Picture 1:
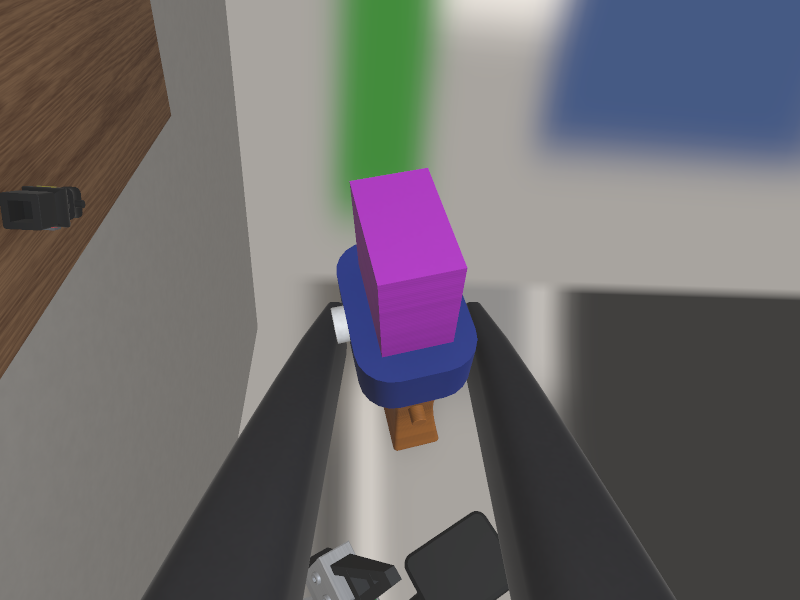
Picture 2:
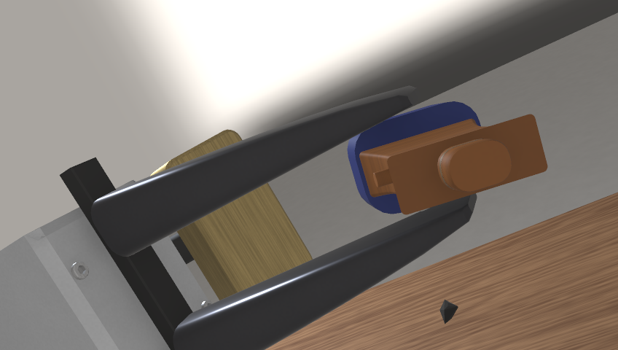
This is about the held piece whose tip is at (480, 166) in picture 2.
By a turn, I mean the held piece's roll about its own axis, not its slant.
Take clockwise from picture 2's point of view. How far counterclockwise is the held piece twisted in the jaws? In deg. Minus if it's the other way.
-14
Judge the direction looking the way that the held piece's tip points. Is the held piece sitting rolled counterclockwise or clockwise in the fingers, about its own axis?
Counterclockwise
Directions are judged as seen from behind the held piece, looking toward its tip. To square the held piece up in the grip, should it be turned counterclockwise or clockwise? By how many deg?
Clockwise, 14°
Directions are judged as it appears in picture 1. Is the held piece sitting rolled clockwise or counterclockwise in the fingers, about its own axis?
Counterclockwise
